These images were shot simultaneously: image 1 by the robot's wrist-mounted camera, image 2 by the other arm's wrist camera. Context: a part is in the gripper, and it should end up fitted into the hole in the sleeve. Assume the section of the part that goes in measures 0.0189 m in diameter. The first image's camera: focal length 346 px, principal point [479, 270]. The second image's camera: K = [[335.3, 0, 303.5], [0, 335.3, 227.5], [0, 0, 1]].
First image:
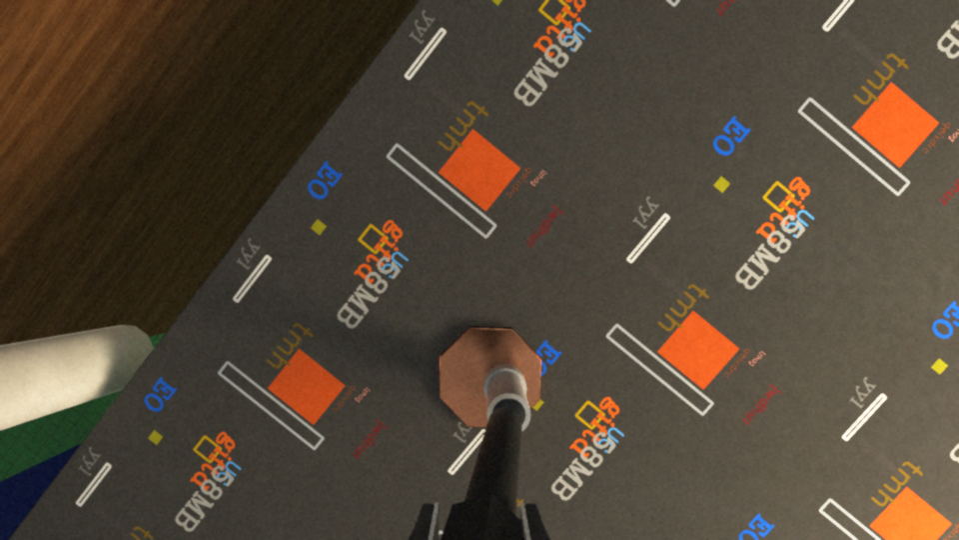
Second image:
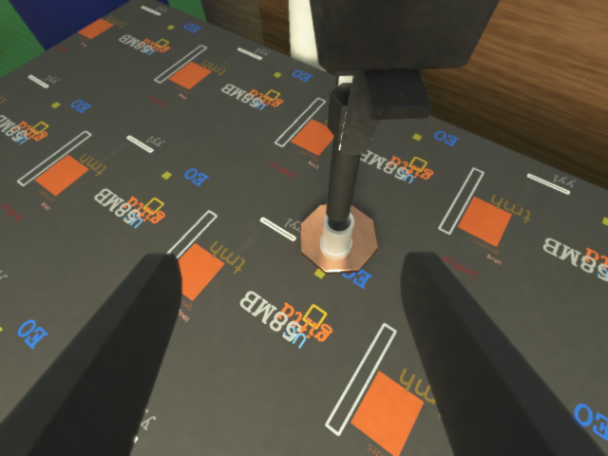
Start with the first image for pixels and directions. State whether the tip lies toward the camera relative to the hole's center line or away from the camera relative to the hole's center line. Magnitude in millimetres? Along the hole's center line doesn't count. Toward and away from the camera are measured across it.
Away, 0.9 mm
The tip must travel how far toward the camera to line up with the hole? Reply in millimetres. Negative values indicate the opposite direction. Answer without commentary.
0.9
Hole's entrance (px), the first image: [508, 414]
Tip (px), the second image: [337, 212]
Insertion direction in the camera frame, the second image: [0.02, 0.49, 0.87]
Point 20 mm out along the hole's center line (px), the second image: [340, 207]
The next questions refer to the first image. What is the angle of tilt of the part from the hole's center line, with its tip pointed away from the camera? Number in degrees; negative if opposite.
4
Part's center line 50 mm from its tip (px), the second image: [344, 165]
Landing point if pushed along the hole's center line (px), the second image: [337, 218]
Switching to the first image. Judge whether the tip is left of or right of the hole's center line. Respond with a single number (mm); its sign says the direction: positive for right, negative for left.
-2.9
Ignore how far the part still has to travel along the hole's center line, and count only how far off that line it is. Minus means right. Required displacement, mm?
-2.9 mm
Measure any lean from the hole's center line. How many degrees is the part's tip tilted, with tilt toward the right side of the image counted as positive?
7°
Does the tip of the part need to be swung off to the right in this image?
No.
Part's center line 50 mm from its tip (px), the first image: [495, 479]
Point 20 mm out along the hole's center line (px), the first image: [511, 432]
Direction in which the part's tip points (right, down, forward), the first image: [0.15, -0.01, 0.99]
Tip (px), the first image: [504, 424]
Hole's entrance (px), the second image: [338, 220]
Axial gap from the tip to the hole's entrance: 9.0 mm
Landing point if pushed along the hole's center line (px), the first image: [504, 416]
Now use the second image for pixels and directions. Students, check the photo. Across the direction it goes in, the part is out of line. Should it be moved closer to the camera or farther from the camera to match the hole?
Closer
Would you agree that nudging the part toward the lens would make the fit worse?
No
